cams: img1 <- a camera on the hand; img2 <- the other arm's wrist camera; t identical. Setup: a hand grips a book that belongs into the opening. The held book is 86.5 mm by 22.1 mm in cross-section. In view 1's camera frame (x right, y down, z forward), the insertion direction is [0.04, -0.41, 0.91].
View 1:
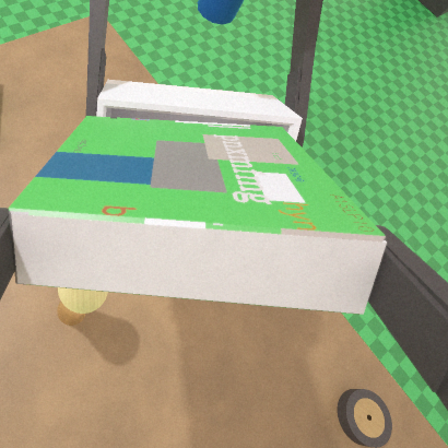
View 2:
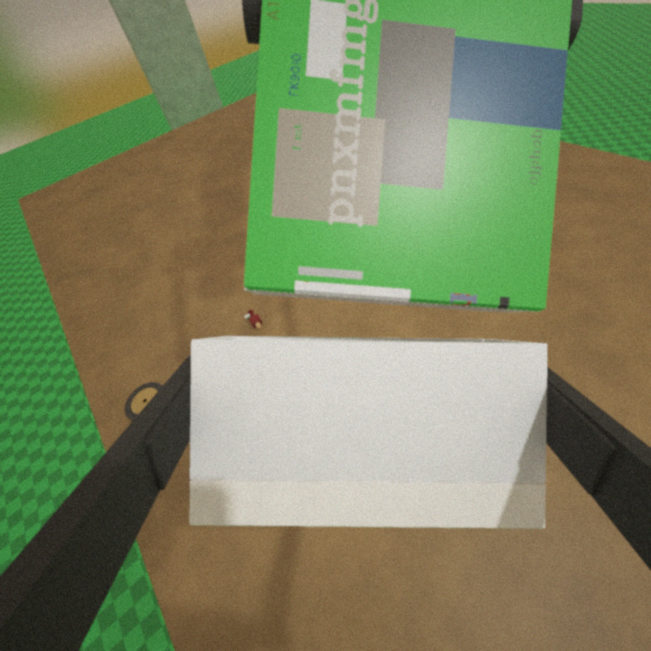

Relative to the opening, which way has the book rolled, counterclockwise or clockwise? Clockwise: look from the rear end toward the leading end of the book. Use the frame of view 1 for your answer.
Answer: Counterclockwise
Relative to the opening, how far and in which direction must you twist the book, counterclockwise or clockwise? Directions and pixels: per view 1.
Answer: Twist it 3° clockwise.
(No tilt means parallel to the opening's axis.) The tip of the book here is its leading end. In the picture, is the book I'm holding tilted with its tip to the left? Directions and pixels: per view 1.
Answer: No
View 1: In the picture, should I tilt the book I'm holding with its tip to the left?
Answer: Yes
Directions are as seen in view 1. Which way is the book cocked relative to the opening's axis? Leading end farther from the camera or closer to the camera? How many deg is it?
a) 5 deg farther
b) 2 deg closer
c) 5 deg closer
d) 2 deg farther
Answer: d
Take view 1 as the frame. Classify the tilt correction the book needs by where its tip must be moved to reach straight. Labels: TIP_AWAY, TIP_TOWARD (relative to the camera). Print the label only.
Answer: TIP_TOWARD
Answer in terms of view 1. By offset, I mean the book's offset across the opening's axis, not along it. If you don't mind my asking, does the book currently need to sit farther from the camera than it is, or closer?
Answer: farther
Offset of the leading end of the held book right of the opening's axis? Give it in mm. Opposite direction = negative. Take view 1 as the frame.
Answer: -7
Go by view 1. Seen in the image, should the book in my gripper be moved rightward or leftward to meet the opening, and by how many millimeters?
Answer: Rightward, 7 mm
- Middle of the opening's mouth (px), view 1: (194, 140)
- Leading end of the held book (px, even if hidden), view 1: (180, 144)
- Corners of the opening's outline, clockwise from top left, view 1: (106, 108), (290, 126), (278, 171), (103, 154)
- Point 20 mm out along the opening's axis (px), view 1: (199, 155)
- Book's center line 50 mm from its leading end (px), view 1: (182, 188)
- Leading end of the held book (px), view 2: (388, 302)
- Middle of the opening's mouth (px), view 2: (362, 339)
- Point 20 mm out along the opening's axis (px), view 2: (363, 276)
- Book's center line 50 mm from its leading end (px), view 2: (400, 142)
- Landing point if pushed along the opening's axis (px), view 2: (388, 339)
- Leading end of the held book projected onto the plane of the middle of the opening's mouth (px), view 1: (178, 136)
